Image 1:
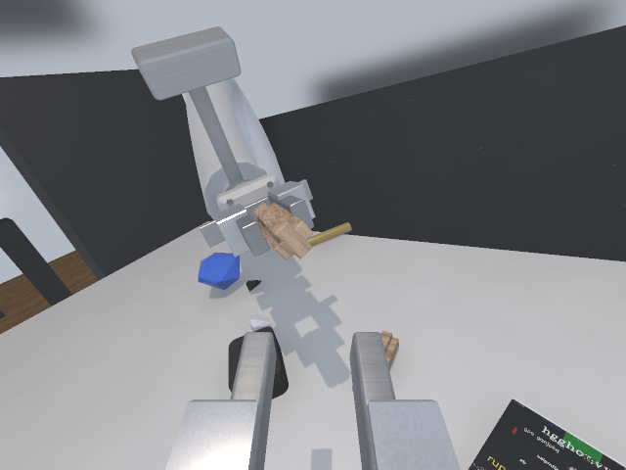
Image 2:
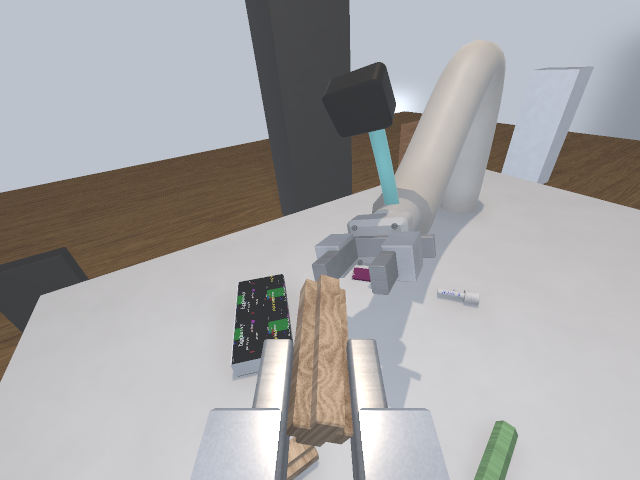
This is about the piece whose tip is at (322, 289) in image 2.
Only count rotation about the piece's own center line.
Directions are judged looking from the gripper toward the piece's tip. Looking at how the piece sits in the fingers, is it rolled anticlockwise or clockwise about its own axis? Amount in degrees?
clockwise, 21°
